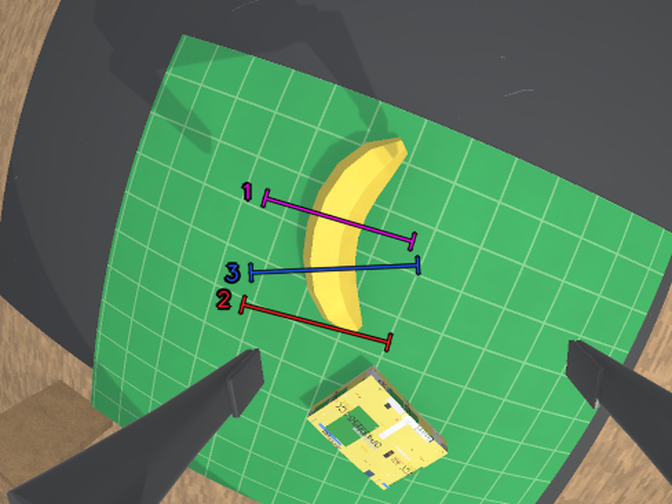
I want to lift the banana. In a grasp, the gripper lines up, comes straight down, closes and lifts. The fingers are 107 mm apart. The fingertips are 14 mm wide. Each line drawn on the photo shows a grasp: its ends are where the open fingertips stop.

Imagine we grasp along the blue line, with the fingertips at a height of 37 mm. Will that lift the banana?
No.
